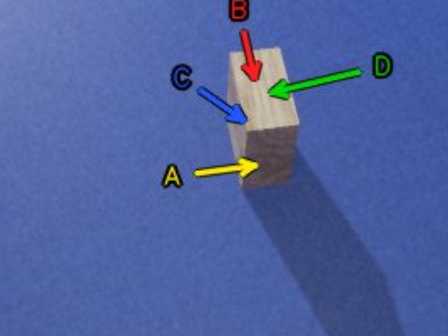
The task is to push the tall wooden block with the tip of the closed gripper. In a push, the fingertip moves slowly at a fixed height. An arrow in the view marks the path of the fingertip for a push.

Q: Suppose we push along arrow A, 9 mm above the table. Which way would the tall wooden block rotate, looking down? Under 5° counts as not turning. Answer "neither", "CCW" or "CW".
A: CCW
